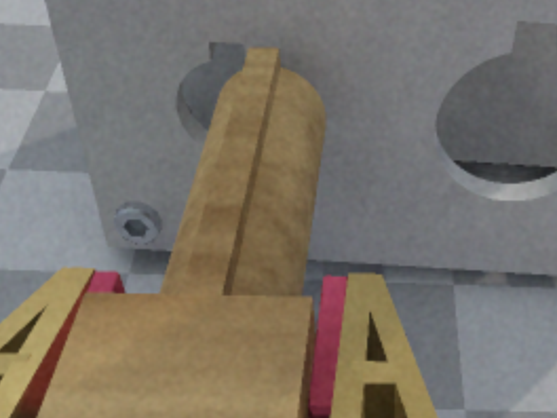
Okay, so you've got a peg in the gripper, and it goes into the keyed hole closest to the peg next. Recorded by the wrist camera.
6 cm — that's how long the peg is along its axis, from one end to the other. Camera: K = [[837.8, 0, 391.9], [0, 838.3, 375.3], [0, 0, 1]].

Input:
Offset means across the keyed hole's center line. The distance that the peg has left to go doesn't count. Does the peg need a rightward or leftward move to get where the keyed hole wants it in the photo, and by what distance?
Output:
Leftward, 4.7 mm
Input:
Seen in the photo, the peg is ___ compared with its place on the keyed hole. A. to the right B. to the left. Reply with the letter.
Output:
A
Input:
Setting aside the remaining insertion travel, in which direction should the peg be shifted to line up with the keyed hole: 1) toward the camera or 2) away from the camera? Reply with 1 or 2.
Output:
2
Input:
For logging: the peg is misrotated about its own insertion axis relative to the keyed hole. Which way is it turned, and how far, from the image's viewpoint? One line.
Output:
counterclockwise 3 degrees
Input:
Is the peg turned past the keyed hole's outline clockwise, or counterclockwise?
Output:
counterclockwise
